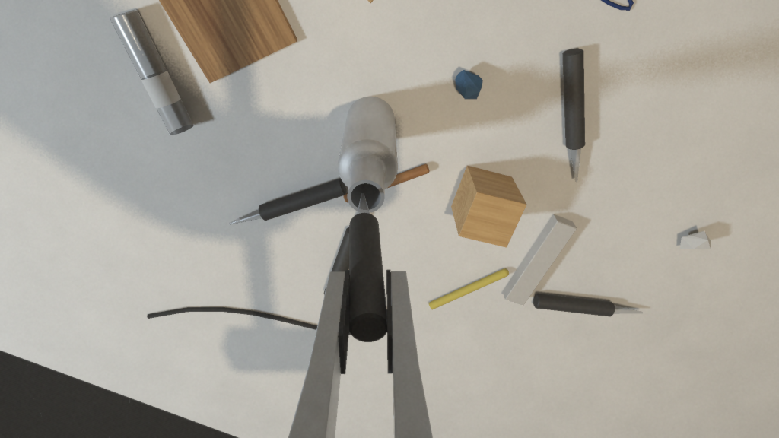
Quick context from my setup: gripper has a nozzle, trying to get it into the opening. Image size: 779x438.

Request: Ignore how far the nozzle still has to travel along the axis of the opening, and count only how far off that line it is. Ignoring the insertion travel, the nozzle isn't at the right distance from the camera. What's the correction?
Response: Move it farther from the camera.
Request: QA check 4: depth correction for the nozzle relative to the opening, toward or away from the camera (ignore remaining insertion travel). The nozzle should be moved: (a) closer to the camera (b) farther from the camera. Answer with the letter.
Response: b
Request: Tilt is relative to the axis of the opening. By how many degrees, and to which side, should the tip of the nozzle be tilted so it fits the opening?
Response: 3° to the right
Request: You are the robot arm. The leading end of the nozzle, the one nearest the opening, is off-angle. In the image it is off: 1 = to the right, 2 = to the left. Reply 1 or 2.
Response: 2
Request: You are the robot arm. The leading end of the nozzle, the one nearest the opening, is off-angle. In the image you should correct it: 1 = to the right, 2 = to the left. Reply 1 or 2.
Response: 1
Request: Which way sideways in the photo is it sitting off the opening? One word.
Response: left
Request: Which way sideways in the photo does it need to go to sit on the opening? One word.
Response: right
